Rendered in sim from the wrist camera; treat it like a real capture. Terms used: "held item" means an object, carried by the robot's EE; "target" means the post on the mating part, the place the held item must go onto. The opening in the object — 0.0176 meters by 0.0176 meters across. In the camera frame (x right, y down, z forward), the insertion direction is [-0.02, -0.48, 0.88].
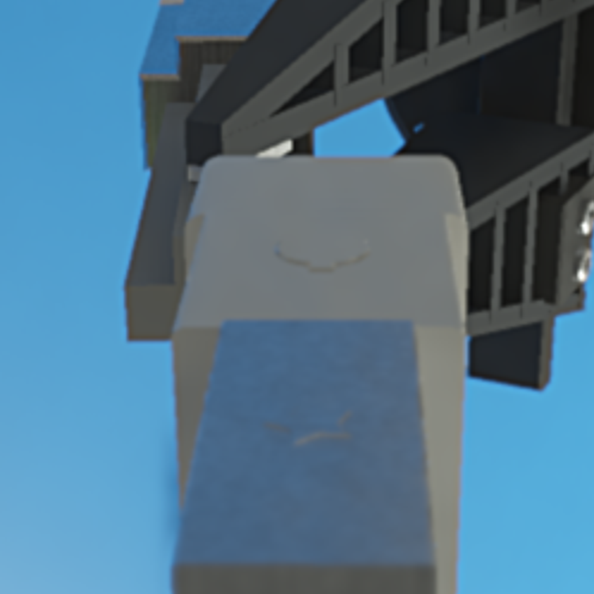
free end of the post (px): (206, 313)
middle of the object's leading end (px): (329, 276)
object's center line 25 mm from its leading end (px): (324, 387)
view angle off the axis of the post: 23°
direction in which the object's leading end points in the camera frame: [0.02, -0.46, 0.89]
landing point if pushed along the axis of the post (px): (326, 226)

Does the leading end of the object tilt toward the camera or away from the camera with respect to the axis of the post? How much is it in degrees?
away, 1°

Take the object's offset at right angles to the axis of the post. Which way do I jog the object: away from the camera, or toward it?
away
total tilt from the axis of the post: 3°
